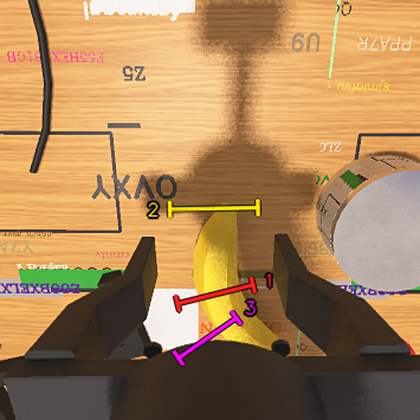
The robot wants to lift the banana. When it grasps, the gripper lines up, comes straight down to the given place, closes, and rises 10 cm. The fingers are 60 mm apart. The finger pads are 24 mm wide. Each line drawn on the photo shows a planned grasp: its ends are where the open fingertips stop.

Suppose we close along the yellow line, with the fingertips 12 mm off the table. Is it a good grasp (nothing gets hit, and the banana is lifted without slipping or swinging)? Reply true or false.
false
